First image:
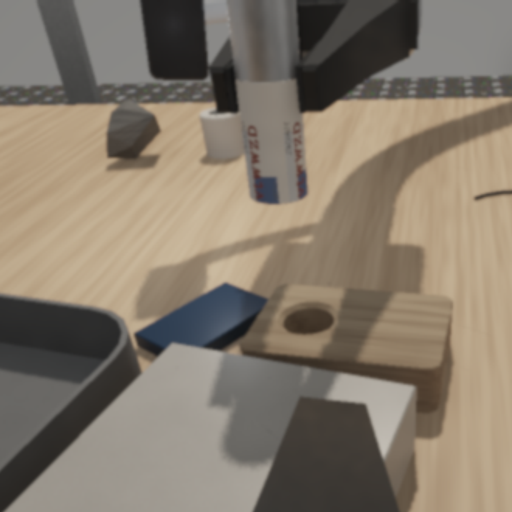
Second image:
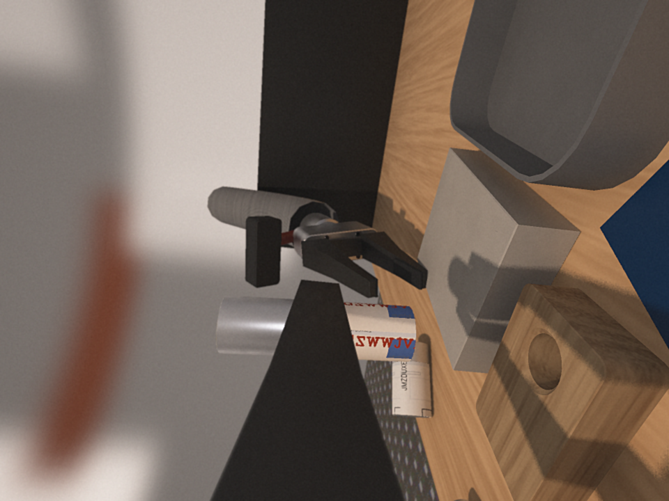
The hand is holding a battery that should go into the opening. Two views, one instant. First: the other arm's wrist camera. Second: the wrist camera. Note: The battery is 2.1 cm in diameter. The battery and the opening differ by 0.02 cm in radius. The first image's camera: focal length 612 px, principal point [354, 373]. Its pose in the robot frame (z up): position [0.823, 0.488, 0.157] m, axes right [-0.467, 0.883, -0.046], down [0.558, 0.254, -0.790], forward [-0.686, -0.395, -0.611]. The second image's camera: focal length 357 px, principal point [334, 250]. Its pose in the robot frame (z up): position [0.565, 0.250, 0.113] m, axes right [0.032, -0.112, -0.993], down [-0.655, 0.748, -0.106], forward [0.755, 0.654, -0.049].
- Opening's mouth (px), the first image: [308, 317]
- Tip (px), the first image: [279, 195]
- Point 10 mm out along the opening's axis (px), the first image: [306, 296]
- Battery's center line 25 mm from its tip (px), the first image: [272, 122]
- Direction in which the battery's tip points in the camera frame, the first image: [0.02, 0.81, 0.58]
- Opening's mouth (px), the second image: [539, 360]
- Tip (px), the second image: [408, 333]
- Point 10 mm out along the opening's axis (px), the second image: [514, 358]
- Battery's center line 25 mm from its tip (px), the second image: [343, 330]
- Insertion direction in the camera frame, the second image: [0.99, 0.11, 0.05]
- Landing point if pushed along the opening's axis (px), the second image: [541, 346]
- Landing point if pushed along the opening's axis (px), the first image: [294, 319]
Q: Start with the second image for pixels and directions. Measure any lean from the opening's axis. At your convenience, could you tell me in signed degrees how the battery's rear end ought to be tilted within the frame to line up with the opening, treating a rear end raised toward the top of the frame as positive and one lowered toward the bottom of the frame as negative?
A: +2°
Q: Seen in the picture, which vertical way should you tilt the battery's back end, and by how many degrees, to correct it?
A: Up, 2°
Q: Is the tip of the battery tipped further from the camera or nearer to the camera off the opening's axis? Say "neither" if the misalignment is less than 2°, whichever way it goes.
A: neither
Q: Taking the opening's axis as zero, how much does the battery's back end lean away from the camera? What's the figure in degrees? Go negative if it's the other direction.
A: -1
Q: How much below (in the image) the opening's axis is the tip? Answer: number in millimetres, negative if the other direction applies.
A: -5.6
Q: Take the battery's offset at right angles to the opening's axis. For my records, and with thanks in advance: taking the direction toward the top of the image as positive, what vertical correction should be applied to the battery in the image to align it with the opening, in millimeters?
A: -5.6 mm
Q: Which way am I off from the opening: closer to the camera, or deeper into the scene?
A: Closer to the camera.
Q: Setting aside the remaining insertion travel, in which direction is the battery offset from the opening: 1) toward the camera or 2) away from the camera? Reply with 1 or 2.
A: 1
